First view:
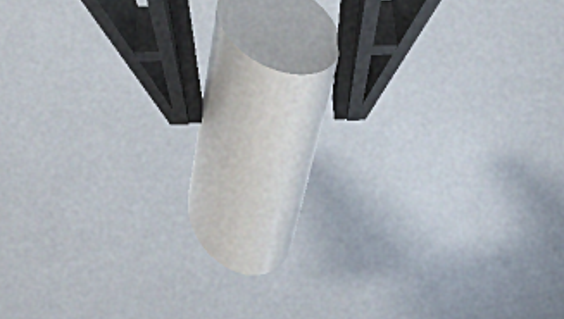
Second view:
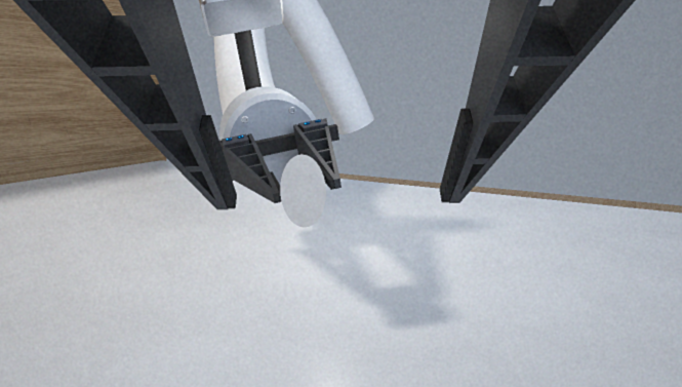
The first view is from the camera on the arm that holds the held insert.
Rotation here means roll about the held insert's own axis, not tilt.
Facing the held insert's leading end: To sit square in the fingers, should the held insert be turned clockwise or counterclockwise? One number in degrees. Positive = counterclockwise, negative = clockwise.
+10
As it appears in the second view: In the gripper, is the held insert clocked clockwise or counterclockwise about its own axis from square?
Clockwise
